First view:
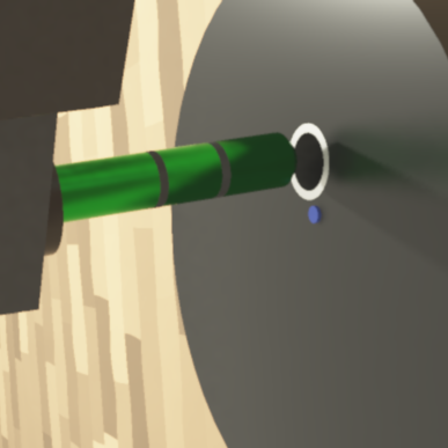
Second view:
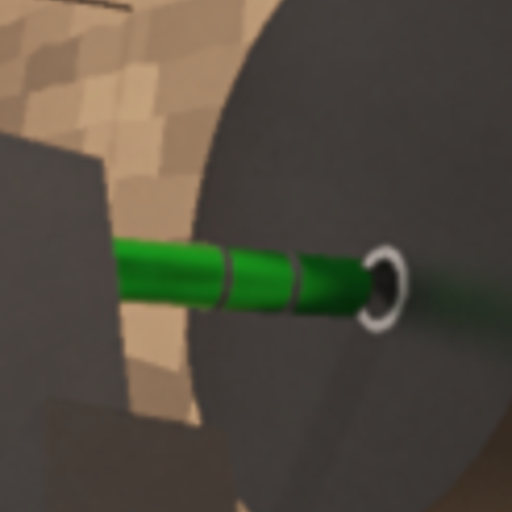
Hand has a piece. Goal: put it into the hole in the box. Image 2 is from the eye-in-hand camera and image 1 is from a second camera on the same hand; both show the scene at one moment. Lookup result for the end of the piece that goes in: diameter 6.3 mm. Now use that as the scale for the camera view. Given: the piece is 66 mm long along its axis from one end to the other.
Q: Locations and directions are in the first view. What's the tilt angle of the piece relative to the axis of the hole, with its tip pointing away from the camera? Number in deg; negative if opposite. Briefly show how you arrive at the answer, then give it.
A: If it were straight, the piece would be seen about 61° from end-on
It's seen about 57° from end-on
Its tail end leans 61 - 57 = 4° toward the camera, so its tip points away from the camera
Answer: 4

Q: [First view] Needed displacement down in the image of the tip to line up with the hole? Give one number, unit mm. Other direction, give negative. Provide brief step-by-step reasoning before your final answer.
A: Tip at (285, 158), hole at (308, 161)
Gap along the axis ≈ 2.9 mm
Pushed straight in, it lands at (309, 157)
Its miss has a component of 4.7 px up in the image
Scale that way ≈ 8.68 px/mm
Offset = 4.7 / 8.68 = 0.5 mm
Answer: 0.5
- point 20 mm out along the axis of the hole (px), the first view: (145, 173)
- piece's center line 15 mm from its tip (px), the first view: (167, 177)
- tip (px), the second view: (361, 288)
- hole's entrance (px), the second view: (380, 288)
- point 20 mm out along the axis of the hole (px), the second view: (219, 264)
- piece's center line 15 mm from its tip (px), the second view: (233, 279)
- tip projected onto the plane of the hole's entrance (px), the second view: (383, 291)

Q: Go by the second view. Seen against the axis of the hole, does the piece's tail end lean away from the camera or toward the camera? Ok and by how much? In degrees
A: away, 4 deg

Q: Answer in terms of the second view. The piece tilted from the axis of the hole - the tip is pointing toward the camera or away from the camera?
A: toward
